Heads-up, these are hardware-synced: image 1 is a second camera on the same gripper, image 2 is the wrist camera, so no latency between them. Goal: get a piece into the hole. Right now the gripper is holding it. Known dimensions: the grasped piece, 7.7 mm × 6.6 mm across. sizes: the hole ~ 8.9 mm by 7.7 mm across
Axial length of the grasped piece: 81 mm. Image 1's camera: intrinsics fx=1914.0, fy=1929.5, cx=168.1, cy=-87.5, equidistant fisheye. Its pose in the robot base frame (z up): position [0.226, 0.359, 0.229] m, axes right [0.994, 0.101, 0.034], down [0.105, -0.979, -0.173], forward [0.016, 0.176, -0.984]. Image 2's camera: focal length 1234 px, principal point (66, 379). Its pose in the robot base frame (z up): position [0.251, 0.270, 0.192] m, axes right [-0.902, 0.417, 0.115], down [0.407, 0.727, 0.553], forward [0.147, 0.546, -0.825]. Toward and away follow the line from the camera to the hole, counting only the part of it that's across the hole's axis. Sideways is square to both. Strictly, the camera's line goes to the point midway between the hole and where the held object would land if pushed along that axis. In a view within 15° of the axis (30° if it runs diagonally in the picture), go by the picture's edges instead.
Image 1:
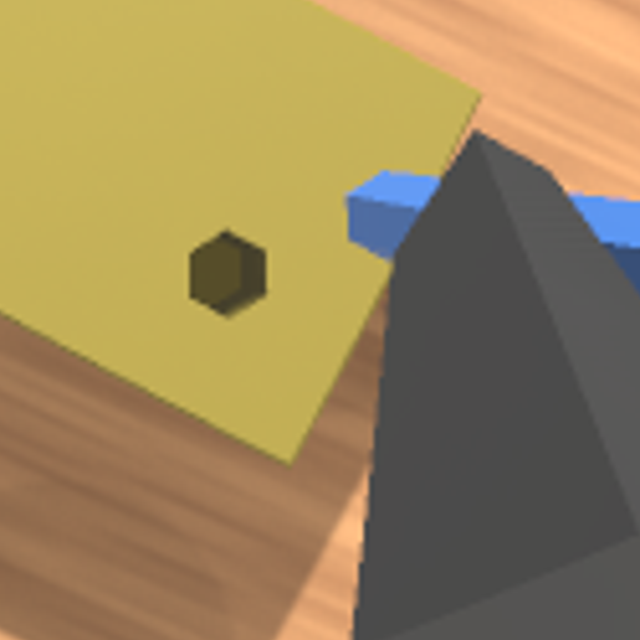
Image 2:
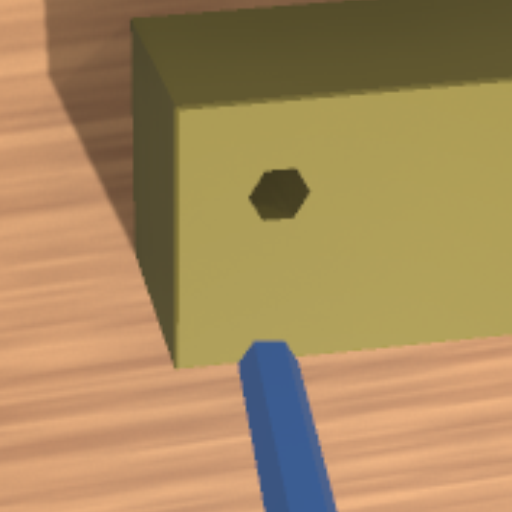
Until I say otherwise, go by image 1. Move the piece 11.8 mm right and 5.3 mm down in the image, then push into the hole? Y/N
No. That move goes the wrong way. Swing the piece's tail end 6 deg left and 4 deg up in the image, pivoting on its tip. Shift the piece 11.8 mm left and 5.3 mm down in the image. Then push it straight in.
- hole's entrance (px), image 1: (228, 274)
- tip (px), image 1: (384, 215)
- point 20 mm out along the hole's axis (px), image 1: (242, 277)
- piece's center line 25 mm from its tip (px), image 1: (470, 233)
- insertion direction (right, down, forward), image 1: [-0.03, 0.17, 0.98]
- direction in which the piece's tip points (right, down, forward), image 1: [-0.14, 0.10, 0.98]
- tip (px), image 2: (268, 363)
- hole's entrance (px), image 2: (279, 194)
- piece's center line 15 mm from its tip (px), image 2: (283, 432)
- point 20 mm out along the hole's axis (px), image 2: (320, 262)
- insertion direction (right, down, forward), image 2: [-0.12, -0.55, 0.82]
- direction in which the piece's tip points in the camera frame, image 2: [0.02, -0.55, 0.83]
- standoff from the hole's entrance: 26.6 mm
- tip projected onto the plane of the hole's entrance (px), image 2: (222, 263)
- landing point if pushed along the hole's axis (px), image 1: (345, 220)

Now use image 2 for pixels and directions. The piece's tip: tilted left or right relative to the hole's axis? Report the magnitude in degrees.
6 deg right

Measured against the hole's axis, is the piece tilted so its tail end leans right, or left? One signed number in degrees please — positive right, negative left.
-6

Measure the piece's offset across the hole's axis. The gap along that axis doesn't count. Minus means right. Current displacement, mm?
11.6 mm

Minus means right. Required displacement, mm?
-11.6 mm

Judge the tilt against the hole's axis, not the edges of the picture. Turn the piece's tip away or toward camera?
toward
